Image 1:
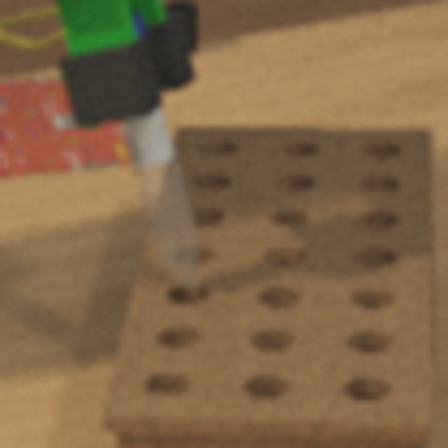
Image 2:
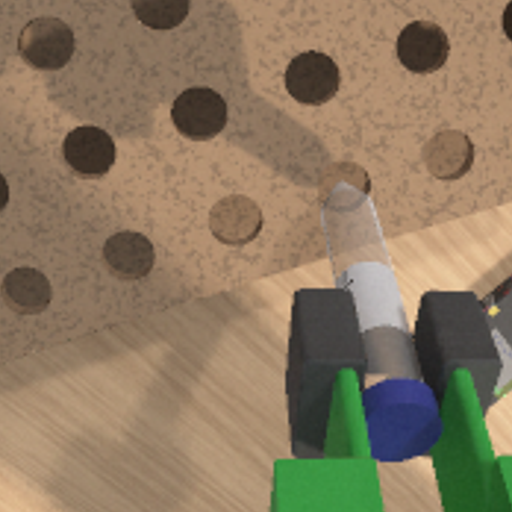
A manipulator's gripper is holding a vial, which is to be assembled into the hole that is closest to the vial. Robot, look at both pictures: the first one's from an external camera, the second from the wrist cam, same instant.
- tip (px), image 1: [189, 288]
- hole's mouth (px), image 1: [187, 295]
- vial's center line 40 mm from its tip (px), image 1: [150, 148]
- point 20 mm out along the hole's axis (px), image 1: [185, 227]
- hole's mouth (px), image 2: [343, 186]
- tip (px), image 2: [341, 186]
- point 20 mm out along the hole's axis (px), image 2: [362, 210]
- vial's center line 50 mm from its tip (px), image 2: [376, 331]
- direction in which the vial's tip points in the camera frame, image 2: [0.00, -0.69, 0.72]
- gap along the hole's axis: 0.17 cm
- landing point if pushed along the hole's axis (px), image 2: [339, 185]
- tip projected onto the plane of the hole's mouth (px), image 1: [190, 293]
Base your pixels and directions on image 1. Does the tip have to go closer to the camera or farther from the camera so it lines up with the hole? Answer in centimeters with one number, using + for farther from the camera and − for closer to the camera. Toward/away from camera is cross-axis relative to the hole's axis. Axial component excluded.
-0.08
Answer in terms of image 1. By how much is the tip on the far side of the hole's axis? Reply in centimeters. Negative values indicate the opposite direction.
0.08
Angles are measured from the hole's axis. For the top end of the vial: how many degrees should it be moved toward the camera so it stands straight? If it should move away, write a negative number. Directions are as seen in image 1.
+9.1°
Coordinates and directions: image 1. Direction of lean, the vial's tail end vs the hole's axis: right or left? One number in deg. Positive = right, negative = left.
-14.1
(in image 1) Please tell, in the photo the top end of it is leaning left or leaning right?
left
